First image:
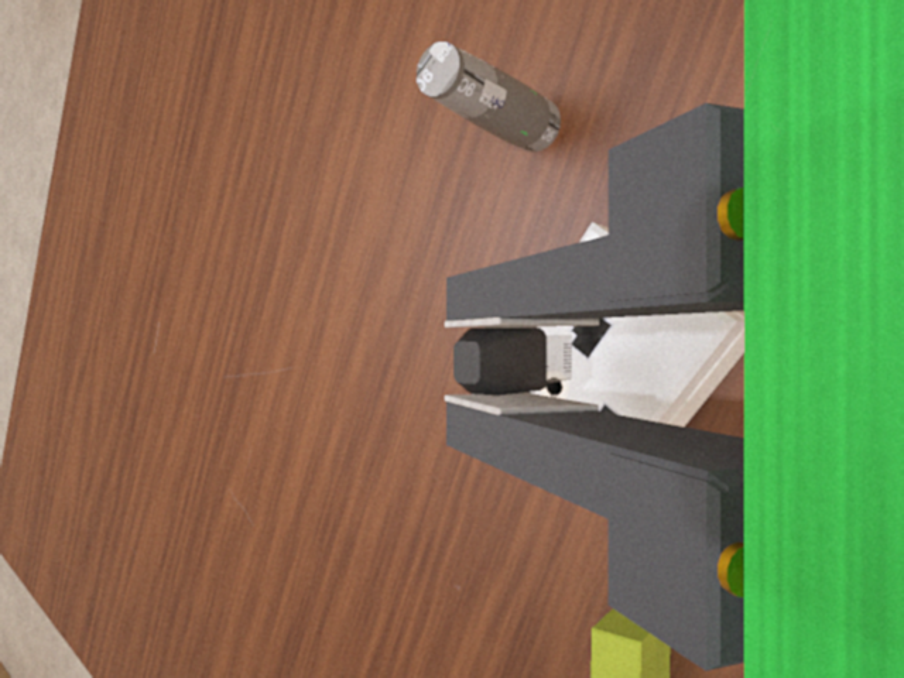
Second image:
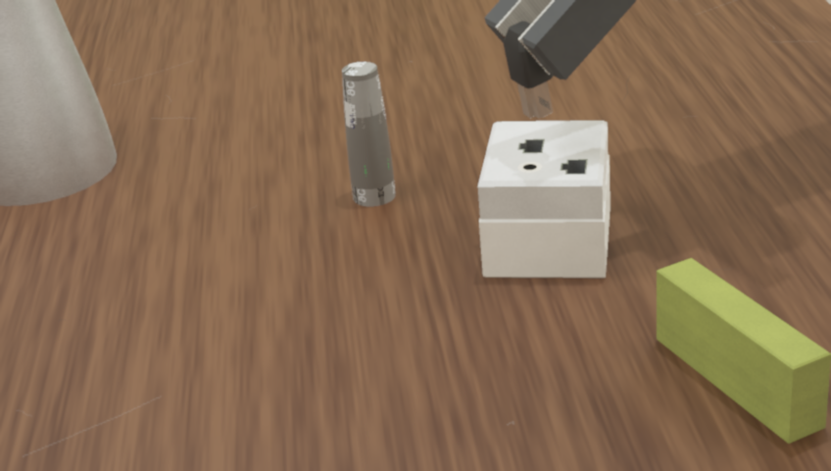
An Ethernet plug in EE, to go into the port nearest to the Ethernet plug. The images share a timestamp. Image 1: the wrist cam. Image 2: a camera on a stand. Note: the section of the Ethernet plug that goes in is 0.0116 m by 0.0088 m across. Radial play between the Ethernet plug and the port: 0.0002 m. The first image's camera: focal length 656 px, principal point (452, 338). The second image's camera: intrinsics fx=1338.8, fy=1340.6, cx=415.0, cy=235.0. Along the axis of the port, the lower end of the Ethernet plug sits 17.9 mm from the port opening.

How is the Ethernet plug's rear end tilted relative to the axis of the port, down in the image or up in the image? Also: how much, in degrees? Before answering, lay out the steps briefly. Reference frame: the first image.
Tip at (562, 357)
30 mm back along its center line: (487, 361)
If it were straight, that would be at (504, 360)
The difference has a component of 0.1 px down in the image
At about 4.4 px/mm, that's 0.1 / 4.4 = 0.0 mm
Its rear end leans asin(0.0 / 30) = 0° that way
Answer: 0 degrees
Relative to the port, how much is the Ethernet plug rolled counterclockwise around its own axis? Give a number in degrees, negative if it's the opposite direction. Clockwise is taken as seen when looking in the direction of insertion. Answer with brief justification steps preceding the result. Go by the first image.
Across its tip, its midline runs from (561, 334) to (562, 379)
Matched to the port, that would run from (573, 339) to (551, 374)
So it's rolled about 37° counterclockwise
Answer: 37
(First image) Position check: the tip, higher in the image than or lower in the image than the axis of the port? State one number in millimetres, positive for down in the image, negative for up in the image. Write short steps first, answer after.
Tip at (562, 357), port at (590, 335)
Gap along the axis ≈ 17.9 mm
Pushed straight in, it lands at (589, 355)
Its miss has a component of 20.2 px down in the image
Scale that way ≈ 3.51 px/mm
Offset = 20.2 / 3.51 = 5.8 mm
Answer: 5.8
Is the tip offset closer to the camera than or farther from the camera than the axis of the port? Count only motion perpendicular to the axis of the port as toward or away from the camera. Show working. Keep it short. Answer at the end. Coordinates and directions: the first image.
The first image: tip at (562, 357), port at (590, 335)
The second image: tip at (538, 111), port at (533, 146)
Let g be the gap along the axis, d the offset away from the first image's camera, and s the offset downward in the first image
s ≈ 5.8 mm
In the first image it looks 7.4 mm out along the axis: 0.39 g + 0.92 d - 0.04 s = 7.4
In the second image it looks 13.9 mm out along the axis: 0.9 g - 0.24 d - 0.36 s = 13.9
Solving: g = 17.9 mm, d = 0.7 mm
Answer: farther
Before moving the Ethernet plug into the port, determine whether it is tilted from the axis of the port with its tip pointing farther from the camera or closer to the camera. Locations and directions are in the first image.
closer
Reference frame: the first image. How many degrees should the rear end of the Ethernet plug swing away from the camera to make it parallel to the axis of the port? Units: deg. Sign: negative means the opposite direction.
-9
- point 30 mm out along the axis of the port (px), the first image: (542, 335)
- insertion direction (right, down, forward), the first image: [0.57, -0.01, 0.82]
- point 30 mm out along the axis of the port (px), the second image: (530, 78)
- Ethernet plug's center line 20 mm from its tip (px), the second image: (529, 67)
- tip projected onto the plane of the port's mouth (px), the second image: (540, 151)
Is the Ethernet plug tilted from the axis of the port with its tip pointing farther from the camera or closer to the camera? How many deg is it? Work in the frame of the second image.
5 degrees farther
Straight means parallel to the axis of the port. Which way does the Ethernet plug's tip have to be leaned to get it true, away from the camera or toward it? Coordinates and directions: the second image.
Toward
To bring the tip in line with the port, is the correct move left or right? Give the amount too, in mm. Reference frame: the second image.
2.5 mm left
